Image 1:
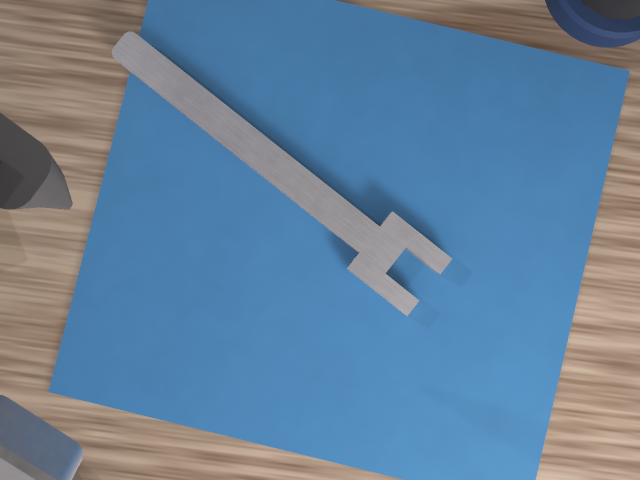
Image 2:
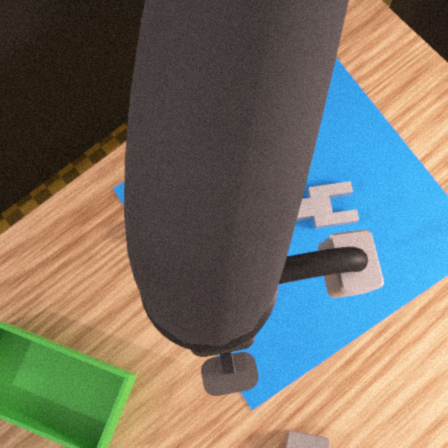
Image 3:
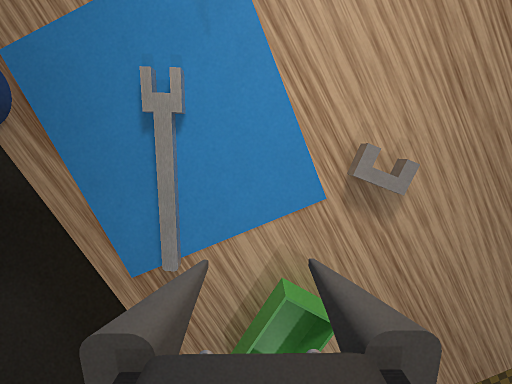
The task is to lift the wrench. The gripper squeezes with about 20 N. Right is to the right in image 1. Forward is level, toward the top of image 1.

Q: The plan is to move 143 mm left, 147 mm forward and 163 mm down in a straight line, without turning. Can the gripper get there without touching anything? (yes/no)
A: no
